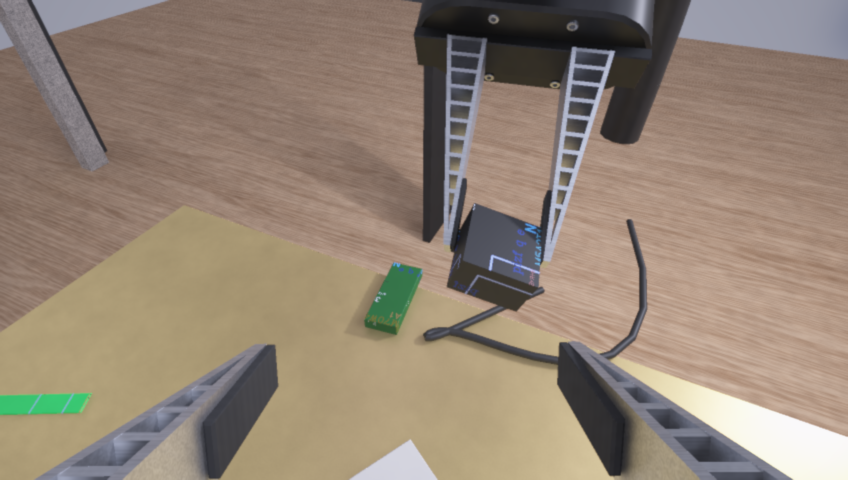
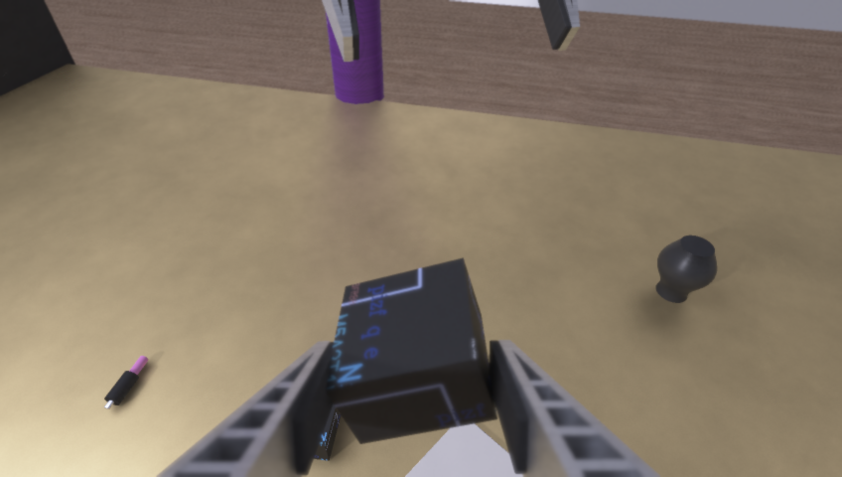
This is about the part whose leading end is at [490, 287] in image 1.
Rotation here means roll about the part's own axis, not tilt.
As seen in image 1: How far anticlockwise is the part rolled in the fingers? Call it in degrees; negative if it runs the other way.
-16
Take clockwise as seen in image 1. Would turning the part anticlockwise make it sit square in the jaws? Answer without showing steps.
yes
